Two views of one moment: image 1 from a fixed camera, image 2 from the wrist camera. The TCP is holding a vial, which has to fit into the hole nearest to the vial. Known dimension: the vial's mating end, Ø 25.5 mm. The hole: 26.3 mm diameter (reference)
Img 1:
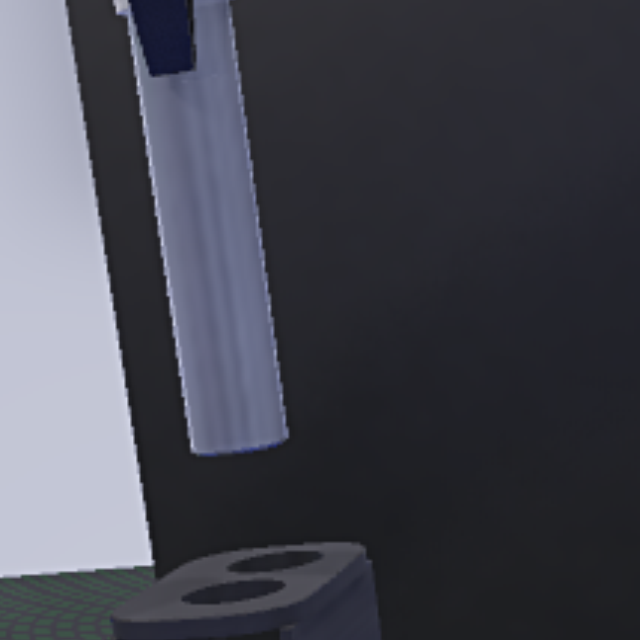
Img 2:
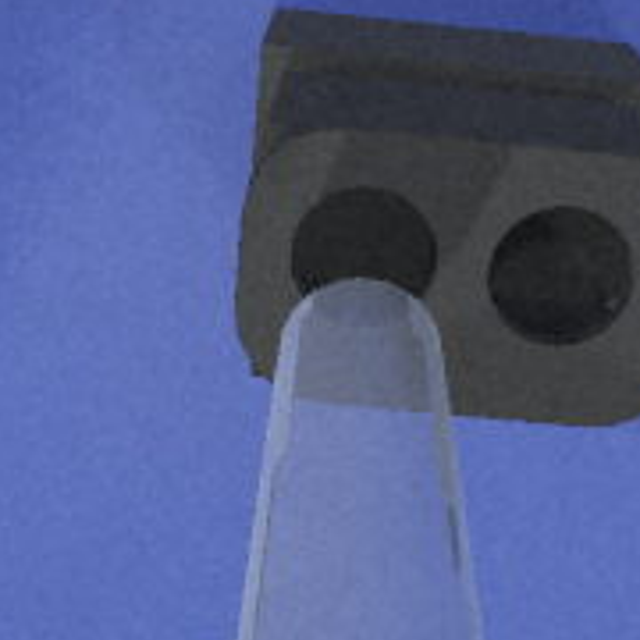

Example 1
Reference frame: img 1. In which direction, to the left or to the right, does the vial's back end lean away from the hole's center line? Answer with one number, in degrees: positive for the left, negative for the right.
0.0
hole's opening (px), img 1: (274, 561)
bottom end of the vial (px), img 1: (240, 447)
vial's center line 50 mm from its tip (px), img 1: (212, 254)
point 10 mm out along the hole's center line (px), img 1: (269, 524)
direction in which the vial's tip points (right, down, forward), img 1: [0.14, 0.95, 0.27]
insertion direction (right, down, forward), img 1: [0.14, 0.95, 0.27]
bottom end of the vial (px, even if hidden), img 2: (360, 352)
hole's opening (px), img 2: (363, 258)
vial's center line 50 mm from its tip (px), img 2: (360, 504)
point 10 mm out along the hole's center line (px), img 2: (364, 277)
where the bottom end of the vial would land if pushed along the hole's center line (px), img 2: (360, 286)
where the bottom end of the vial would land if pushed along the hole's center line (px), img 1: (256, 563)
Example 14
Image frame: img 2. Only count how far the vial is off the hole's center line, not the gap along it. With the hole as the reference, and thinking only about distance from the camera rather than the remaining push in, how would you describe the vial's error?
Further from the camera than the target
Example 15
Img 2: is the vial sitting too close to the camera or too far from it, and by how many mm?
too far from the camera, 5.2 mm
